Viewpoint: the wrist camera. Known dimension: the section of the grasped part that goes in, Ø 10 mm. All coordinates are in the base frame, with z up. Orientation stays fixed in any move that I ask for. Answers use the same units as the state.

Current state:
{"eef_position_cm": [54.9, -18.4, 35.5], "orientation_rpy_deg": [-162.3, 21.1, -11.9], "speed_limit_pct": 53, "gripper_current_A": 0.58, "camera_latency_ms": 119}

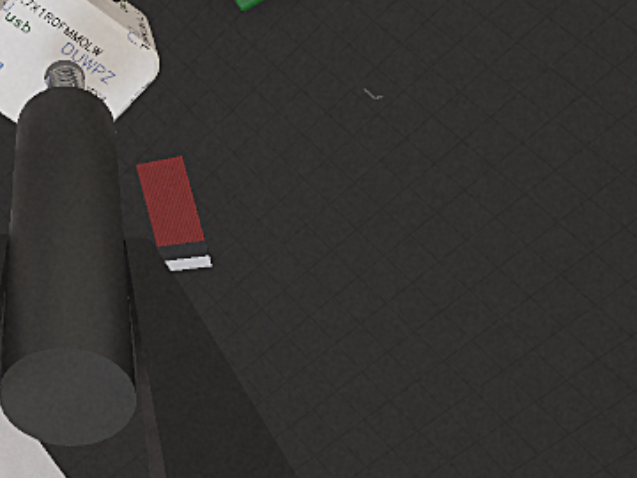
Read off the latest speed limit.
53%
